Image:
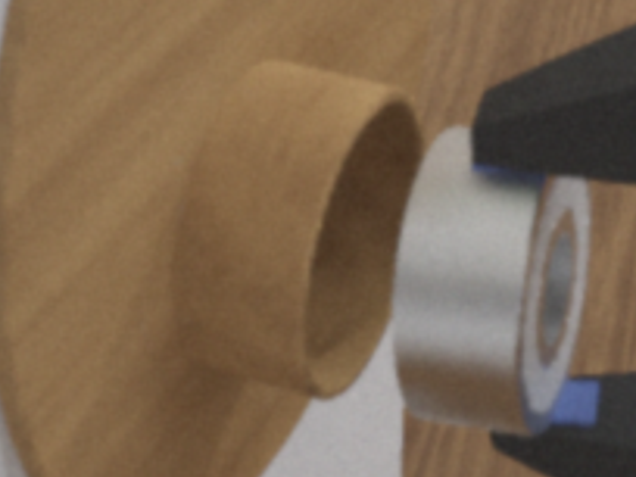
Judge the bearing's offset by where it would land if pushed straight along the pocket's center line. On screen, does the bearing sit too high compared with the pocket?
No

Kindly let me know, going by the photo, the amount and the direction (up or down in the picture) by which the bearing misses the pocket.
Down, 0.9 mm

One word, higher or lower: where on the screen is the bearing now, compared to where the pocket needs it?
lower

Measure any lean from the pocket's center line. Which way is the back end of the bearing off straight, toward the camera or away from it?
Toward the camera, by 2°.

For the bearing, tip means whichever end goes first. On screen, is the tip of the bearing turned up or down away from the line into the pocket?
down
